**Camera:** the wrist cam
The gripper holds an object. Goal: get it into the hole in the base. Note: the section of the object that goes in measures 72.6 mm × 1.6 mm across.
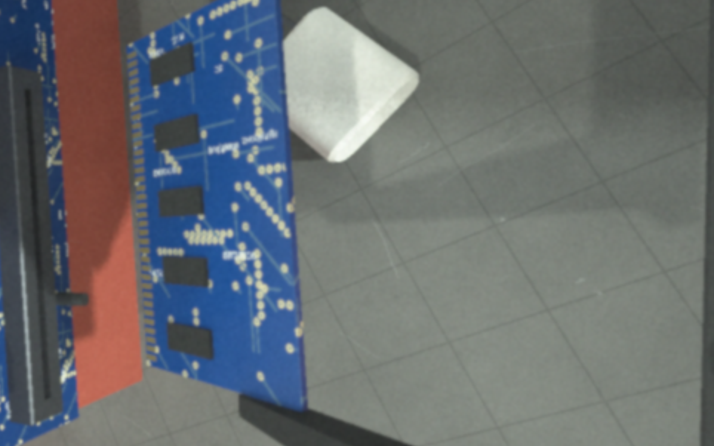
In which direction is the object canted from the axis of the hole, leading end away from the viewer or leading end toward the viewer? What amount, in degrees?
Away, 26°

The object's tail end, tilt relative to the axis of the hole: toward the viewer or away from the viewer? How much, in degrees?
Toward, 26°

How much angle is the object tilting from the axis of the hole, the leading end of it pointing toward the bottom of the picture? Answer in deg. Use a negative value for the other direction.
0

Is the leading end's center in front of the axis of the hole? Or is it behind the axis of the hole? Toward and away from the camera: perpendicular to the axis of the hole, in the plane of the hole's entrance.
Behind

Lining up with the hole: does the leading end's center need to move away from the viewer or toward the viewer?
Toward
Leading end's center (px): (139, 204)
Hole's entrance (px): (37, 242)
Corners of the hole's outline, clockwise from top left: (24, 90), (31, 91), (50, 394), (44, 397)
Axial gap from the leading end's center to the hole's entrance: 22.1 mm
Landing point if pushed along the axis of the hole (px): (61, 211)
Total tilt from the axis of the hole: 26°
